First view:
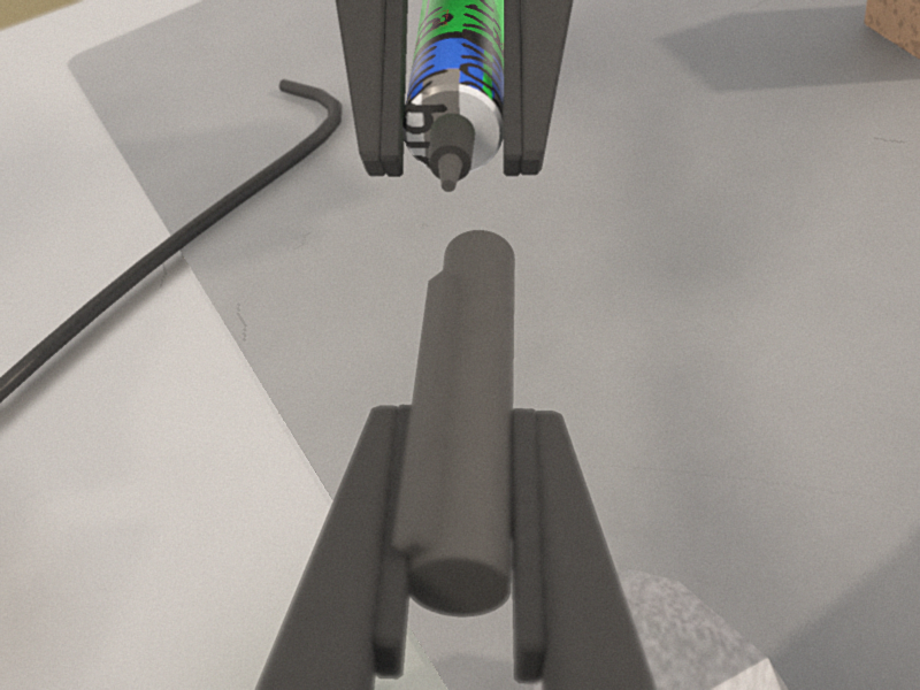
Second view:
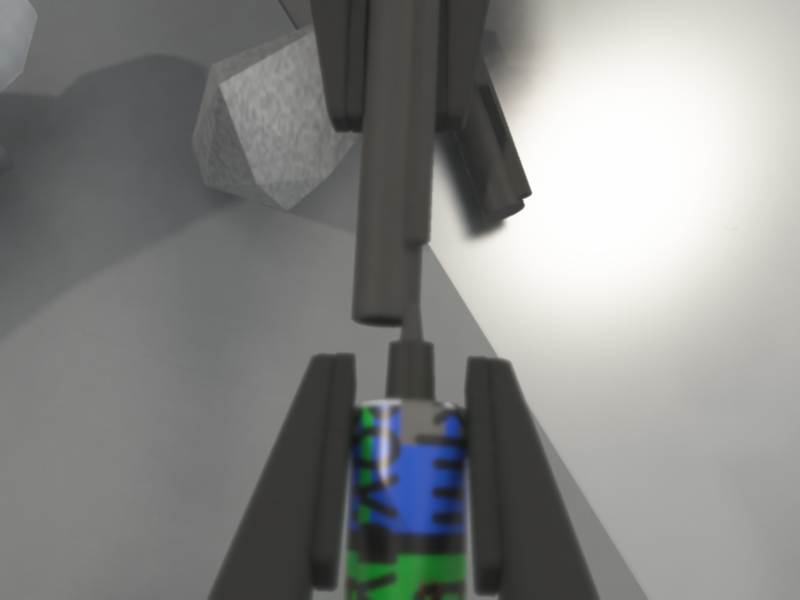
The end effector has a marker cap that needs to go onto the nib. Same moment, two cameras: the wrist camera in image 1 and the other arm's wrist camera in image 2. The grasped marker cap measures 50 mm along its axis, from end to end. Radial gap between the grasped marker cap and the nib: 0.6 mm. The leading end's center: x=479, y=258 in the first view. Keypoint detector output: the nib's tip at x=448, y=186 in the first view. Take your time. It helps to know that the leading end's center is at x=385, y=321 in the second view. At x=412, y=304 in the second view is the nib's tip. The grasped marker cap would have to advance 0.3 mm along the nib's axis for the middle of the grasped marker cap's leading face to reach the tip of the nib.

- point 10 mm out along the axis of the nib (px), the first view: x=444, y=234
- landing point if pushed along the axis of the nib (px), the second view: x=385, y=323
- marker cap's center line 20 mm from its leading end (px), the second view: x=392, y=184
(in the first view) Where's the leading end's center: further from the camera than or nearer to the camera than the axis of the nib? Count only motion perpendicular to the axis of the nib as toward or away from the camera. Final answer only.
further
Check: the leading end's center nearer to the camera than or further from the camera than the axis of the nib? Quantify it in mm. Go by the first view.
10.8 mm further
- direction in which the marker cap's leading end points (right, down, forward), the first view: [0.05, -0.66, 0.75]
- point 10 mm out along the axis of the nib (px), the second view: x=414, y=228
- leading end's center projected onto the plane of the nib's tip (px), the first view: x=479, y=256
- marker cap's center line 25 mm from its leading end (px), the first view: x=470, y=390
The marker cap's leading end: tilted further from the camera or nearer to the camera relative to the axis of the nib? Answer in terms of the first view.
further
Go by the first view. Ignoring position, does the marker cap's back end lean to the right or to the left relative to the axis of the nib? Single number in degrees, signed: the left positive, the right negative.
1
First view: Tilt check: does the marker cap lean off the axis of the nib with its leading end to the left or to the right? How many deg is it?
1° right
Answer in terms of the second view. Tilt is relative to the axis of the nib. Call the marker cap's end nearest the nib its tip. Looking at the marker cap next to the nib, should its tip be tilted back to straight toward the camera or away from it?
Its tip should be tilted back toward the camera.
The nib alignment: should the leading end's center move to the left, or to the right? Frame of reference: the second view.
right
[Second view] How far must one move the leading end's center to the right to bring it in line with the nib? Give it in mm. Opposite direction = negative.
3.5
